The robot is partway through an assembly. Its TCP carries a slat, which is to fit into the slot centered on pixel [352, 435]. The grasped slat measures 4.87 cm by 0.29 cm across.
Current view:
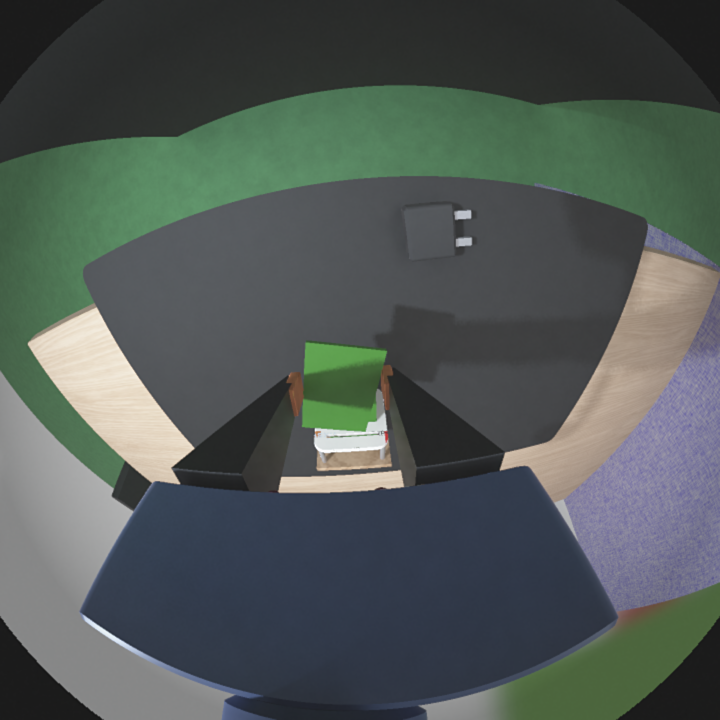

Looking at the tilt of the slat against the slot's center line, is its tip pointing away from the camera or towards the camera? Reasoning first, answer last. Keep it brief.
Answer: Tip at (334, 428)
50 mm back along its center line: (341, 378)
If it were straight, that would be at (324, 382)
The difference has a component of 3.2 px away from the camera
At about 1.09 px/mm, that's 3.2 / 1.09 = 2.9 mm
Its tail end leans asin(2.9 / 50) = 3° that way, so its tip points towards the camera
So: Towards
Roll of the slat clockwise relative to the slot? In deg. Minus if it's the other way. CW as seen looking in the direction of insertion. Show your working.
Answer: Across its tip, its midline runs from (302, 425) to (365, 430)
Matched to the slot, that would run from (302, 425) to (365, 430)
So it's rolled about 0°
So: 0
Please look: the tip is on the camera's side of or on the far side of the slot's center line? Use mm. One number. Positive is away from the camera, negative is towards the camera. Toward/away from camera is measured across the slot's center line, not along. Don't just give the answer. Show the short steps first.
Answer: Tip at (334, 428), slot at (352, 435)
Gap along the axis ≈ 44.8 mm
Pushed straight in, it lands at (340, 457)
Its miss has a component of 19.7 px towards the camera
Scale that way ≈ 0.91 px/mm
Offset = 19.7 / 0.91 = 21.6 mm
So: -21.6
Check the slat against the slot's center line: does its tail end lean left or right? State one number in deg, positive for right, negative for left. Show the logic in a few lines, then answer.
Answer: Tip at (334, 428)
50 mm back along its center line: (341, 378)
If it were straight, that would be at (324, 382)
The difference has a component of 18.2 px right
At about 1.56 px/mm, that's 18.2 / 1.56 = 11.7 mm
Its tail end leans asin(11.7 / 50) = 14° that way, so its tip points left
So: +14
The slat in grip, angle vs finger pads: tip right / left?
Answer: Left
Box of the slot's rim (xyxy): [325, 431, 378, 438]
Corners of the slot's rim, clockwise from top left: (326, 434), (378, 431), (378, 434), (325, 438)
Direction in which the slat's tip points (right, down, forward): [-0.16, 0.81, 0.56]
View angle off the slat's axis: 41 degrees
